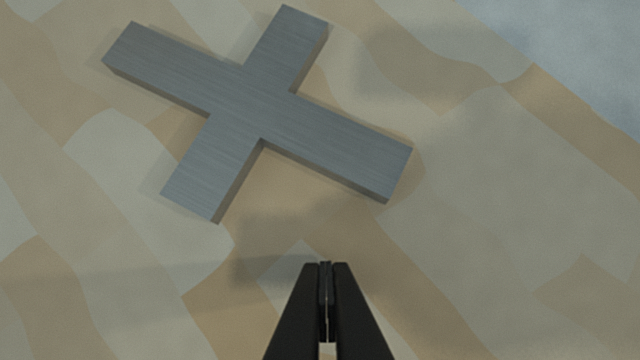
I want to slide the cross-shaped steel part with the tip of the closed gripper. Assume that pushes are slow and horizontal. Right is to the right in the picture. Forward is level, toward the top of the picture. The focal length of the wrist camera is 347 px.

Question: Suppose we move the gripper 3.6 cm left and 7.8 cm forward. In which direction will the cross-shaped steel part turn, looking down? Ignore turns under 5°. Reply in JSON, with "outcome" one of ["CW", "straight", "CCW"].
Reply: {"outcome": "straight"}

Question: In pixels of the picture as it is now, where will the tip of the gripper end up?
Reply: (243, 93)
